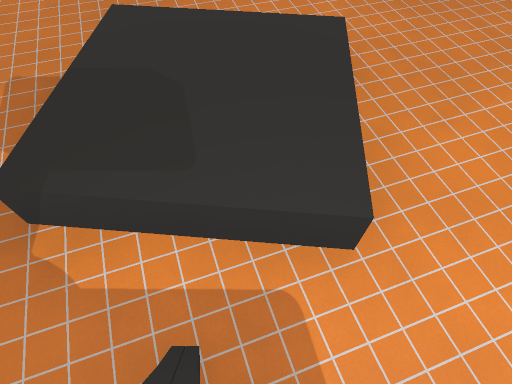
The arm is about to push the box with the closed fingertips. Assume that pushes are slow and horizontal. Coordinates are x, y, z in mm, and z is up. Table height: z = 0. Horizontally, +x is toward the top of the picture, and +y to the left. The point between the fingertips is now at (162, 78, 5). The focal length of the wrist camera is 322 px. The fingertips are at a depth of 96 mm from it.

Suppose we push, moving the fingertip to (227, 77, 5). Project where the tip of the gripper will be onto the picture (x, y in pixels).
(206, 181)

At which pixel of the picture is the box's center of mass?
(210, 104)

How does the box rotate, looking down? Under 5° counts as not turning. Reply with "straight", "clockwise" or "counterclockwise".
straight
